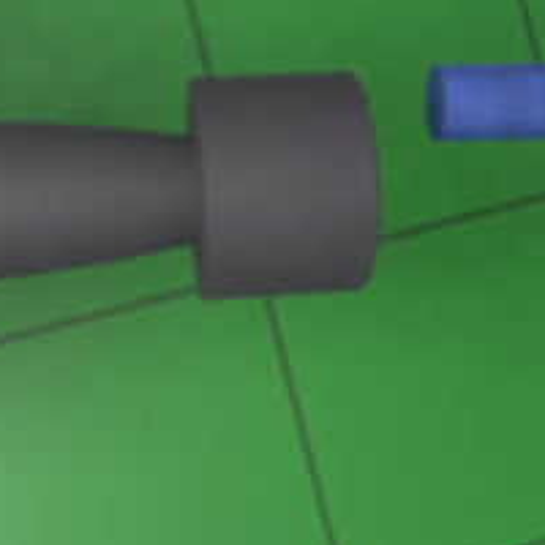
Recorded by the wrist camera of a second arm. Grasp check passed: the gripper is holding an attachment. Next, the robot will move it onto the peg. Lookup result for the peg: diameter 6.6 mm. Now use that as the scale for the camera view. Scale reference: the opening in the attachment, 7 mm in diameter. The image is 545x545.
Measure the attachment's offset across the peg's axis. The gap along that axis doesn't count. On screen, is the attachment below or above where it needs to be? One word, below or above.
below
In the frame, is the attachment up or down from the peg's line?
It's down from the line in the frame.
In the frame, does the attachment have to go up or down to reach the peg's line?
It has to go up in the frame.
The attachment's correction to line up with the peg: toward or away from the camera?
Away
